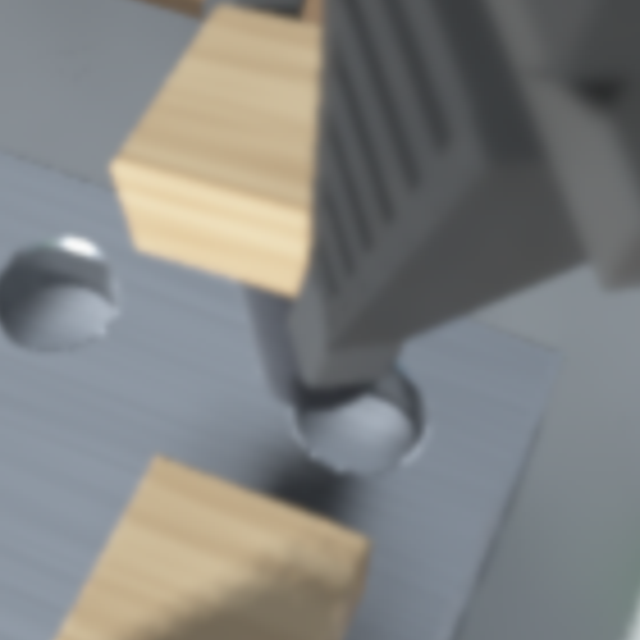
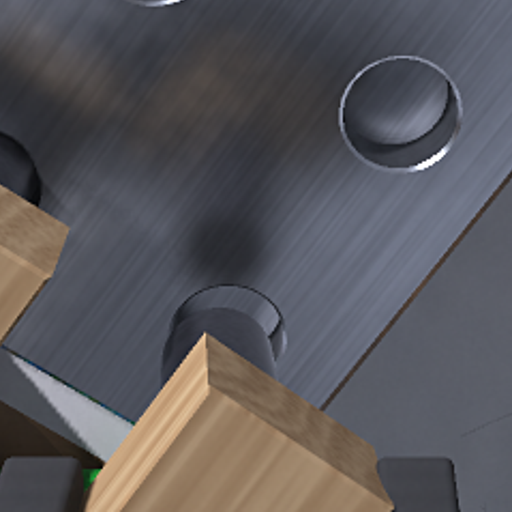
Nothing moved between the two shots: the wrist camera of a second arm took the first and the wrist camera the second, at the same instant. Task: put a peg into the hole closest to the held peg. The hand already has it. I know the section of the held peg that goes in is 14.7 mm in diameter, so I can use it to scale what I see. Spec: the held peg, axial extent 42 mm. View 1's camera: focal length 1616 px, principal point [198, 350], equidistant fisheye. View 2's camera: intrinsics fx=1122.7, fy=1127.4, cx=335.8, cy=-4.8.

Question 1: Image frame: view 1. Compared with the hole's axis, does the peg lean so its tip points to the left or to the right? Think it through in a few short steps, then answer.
Tip at [322, 357]
30 mm back along its center line: [288, 184]
If it were straight, that would be at [336, 192]
The difference has a component of 49.3 px to the left
At about 10.2 px/mm, that's 49.3 / 10.2 = 4.8 mm
Its rear end leans asin(4.8 / 30) = 9° that way, so its tip points to the right
=> Right
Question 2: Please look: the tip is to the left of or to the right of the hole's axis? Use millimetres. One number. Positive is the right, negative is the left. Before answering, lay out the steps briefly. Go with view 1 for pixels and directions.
Tip at [322, 357], hole at [360, 411]
Gap along the axis ≈ 15.2 mm
Pushed straight in, it lands at [316, 425]
Its miss has a component of 42.7 px to the left
Scale that way ≈ 8.24 px/mm
Offset = 42.7 / 8.24 = 5.2 mm
=> -5.2
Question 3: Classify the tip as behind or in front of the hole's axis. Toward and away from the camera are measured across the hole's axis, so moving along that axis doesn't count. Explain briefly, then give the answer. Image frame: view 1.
View 1: tip at [322, 357], hole at [360, 411]
View 2: tip at [217, 361], hole at [227, 338]
Let g be the gap along the axis, d the offset away from view 1's camera, and s the offset to the right in view 1
s ≈ -5.2 mm
In view 1 it looks 5.4 mm out along the axis: 0.51 g + 0.86 d + 0.02 s = 5.4
In view 2 it looks -1.2 mm across the axis (right is positive): 0.96 d - 0.27 s = -1.2
Solving: g = 15.4 mm, d = -2.7 mm
=> In front
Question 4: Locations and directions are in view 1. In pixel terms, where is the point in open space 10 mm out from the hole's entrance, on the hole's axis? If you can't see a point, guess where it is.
[366, 367]
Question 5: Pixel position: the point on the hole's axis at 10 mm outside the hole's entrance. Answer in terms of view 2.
[225, 377]
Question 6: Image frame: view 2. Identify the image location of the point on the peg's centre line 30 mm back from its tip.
[226, 481]
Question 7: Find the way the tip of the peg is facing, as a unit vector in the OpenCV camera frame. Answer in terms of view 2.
[-0.14, -0.10, 0.99]
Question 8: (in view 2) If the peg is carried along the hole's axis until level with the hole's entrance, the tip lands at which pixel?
[221, 302]
